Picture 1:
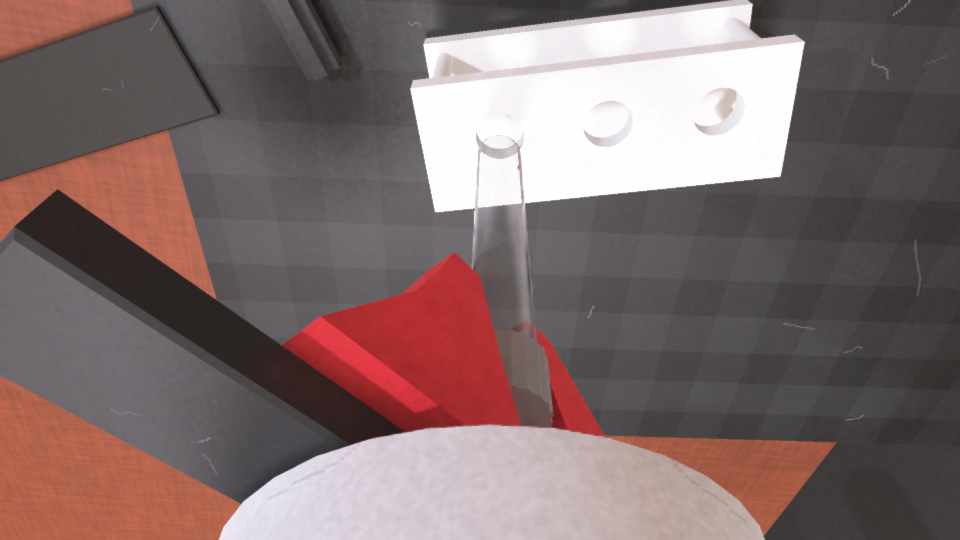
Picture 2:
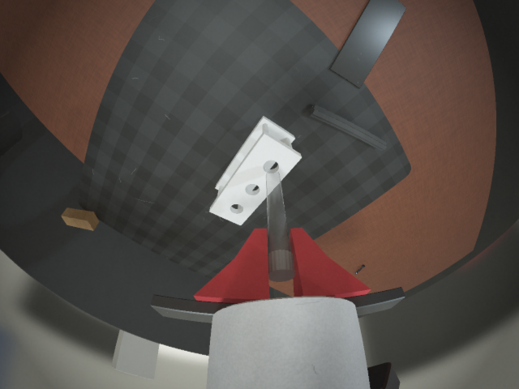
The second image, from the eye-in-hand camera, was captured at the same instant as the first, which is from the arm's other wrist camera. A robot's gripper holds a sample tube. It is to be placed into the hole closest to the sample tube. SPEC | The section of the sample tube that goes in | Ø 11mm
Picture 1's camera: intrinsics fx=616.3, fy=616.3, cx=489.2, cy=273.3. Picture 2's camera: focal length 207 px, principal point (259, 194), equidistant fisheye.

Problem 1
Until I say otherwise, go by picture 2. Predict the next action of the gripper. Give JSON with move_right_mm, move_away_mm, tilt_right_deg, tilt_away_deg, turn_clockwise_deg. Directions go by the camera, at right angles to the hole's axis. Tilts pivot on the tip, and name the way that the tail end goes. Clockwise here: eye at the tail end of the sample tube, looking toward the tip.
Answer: {"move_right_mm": -0.7, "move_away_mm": -0.1, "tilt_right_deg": 0, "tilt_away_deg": 0, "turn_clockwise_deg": 0}
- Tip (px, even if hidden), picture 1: (498, 154)
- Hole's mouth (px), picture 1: (500, 136)
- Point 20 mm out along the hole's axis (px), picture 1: (500, 171)
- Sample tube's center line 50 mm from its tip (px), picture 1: (501, 273)
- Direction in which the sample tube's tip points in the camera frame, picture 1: [0.00, -0.59, 0.80]
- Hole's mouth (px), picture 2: (271, 167)
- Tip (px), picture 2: (272, 175)
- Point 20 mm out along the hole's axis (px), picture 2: (272, 181)
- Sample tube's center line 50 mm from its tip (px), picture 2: (277, 223)
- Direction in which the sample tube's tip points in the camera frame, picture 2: [0.00, -0.64, 0.77]
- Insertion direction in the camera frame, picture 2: [0.00, -0.64, 0.77]
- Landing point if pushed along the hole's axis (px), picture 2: (271, 167)
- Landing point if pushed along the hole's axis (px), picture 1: (498, 134)
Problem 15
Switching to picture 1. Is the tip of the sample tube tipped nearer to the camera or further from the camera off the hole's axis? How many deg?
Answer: 0 degrees
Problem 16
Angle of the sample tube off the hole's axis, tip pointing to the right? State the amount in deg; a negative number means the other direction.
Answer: 0
